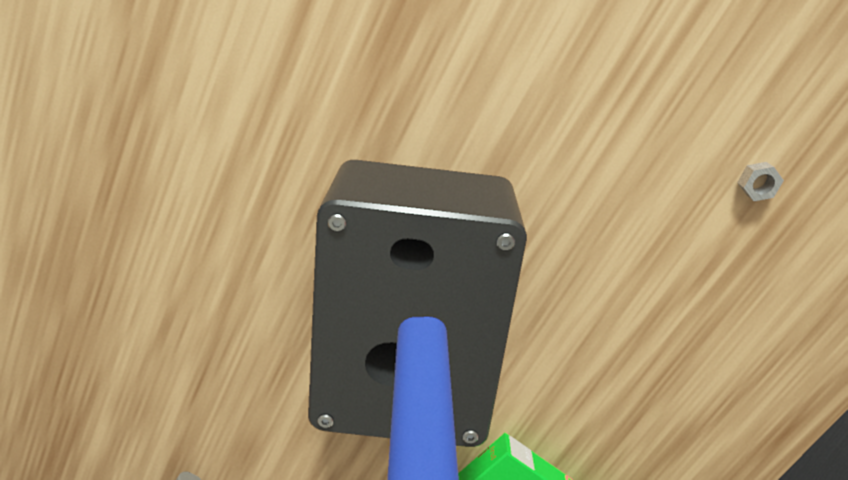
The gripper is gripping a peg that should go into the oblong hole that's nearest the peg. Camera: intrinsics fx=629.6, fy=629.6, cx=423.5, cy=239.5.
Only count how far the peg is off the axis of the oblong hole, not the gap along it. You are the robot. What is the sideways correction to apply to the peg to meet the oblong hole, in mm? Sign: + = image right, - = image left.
-3.9 mm
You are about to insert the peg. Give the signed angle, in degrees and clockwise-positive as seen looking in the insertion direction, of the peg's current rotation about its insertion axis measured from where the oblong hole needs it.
-6°
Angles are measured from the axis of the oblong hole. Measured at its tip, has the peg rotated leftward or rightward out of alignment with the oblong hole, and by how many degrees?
Leftward, 2°
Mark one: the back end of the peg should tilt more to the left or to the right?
left
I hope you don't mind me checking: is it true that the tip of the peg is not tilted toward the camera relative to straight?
Yes
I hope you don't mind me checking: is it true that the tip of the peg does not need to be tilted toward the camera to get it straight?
No
